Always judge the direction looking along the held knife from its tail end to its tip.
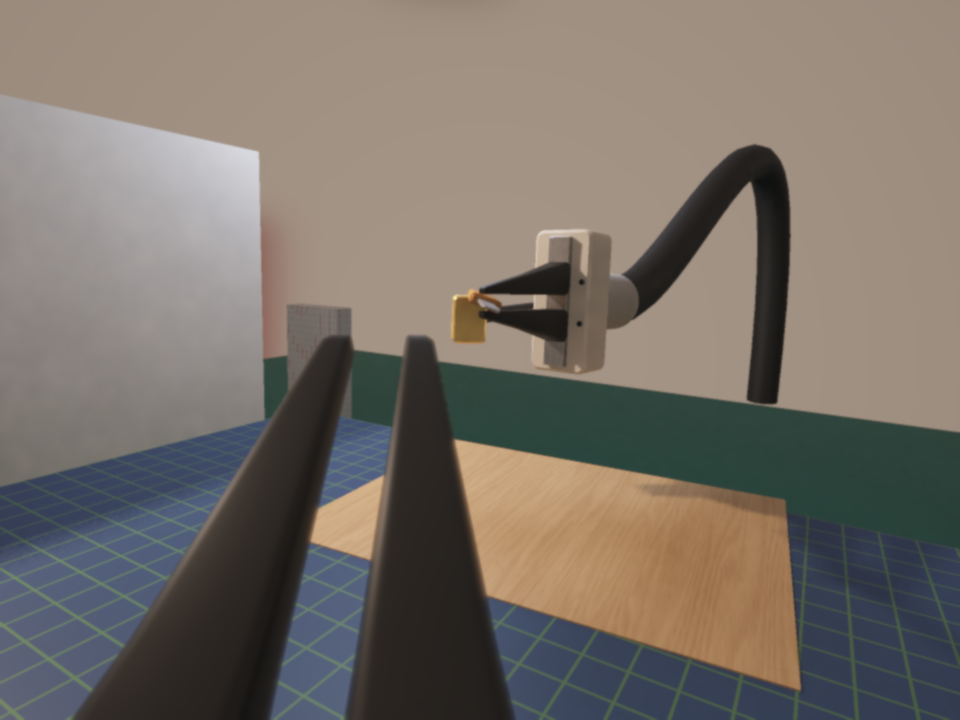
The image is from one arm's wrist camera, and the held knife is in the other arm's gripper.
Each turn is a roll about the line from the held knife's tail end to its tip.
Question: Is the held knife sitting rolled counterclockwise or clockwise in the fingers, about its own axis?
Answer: counterclockwise
